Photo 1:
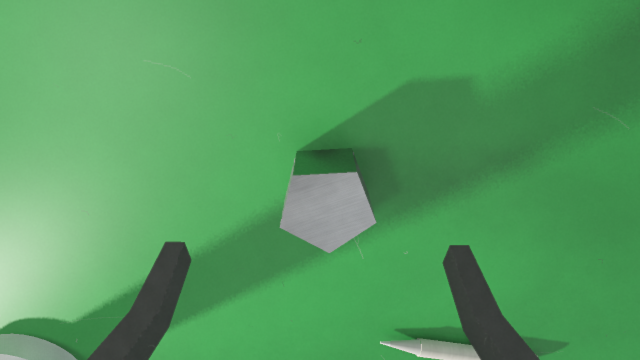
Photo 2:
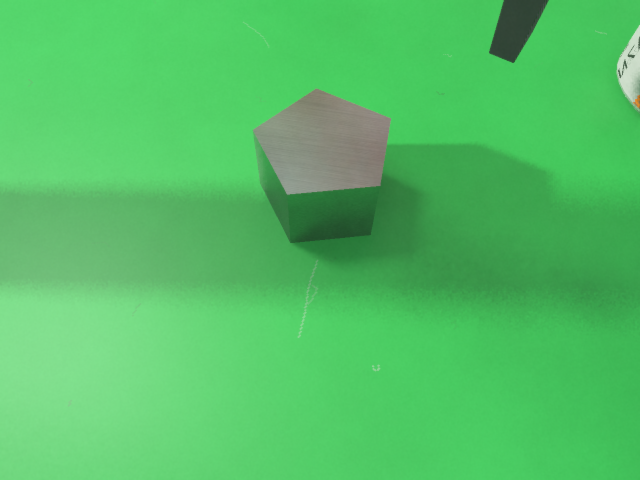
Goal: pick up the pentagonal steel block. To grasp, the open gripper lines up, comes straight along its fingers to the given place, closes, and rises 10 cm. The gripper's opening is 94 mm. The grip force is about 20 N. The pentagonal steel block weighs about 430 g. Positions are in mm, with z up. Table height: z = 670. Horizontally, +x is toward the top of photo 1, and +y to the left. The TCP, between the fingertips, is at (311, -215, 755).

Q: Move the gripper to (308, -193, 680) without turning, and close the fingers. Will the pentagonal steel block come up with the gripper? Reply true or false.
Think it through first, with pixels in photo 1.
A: Open fingertips: (194, 170) and (362, 172)
Their height above the table: 10 mm
Way in: a finger hits the pentagonal steel block at (366, 211).
Answer: false

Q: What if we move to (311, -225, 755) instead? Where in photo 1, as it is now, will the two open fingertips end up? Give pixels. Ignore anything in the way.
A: (216, 251) and (473, 254)

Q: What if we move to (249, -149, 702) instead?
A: (122, 279) and (285, 281)

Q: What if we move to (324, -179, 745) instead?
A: (94, 206) and (347, 209)

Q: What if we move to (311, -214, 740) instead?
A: (198, 227) and (431, 230)
